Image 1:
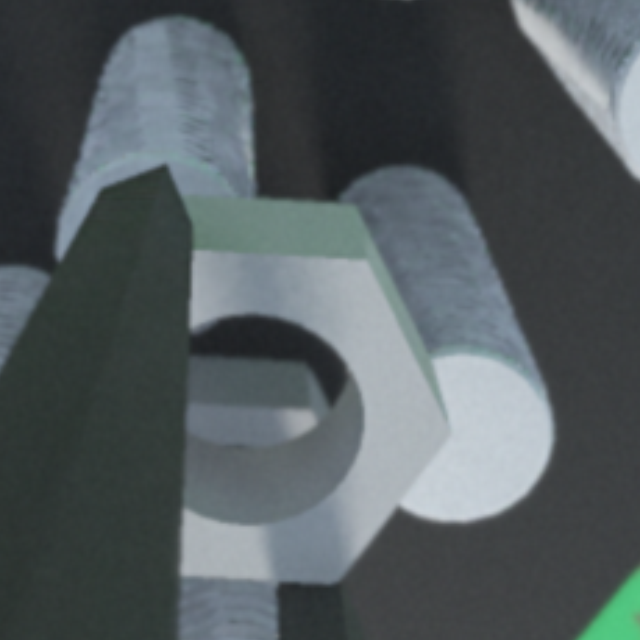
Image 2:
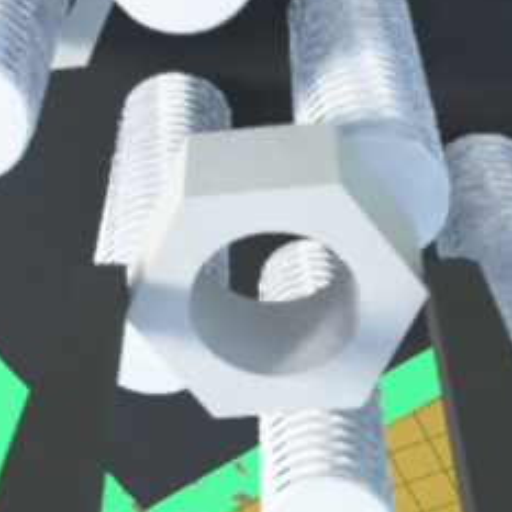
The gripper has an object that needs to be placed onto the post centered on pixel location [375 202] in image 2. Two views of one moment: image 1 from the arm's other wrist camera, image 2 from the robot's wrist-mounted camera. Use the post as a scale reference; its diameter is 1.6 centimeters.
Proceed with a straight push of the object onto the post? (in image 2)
Not yet. Move the object 10.8 mm right and 2.8 mm closer to the camera. Then slide it straight on.
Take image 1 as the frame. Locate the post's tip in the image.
(155, 248)
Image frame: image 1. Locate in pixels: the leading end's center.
(247, 352)
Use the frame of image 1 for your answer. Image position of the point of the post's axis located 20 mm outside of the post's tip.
(143, 342)
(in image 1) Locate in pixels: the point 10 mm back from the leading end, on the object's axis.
(248, 402)
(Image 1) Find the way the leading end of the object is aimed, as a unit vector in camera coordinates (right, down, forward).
[0.00, -0.34, 0.94]
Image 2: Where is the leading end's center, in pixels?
(273, 234)
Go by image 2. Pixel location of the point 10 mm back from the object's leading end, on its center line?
(274, 285)
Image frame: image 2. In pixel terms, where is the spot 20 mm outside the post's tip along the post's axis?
(390, 309)
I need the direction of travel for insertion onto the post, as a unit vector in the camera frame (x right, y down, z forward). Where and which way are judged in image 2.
[0.07, -0.44, 0.90]
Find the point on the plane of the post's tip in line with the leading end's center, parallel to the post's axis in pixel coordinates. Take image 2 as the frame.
(273, 233)
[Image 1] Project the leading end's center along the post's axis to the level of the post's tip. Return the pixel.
(247, 351)
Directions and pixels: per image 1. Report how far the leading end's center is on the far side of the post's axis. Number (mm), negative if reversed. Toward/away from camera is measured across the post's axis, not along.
+8.2
